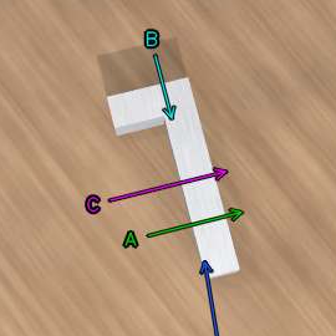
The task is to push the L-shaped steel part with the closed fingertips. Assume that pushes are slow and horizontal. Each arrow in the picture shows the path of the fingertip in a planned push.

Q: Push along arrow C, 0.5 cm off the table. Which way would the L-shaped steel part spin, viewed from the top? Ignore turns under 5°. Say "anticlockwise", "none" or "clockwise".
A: anticlockwise
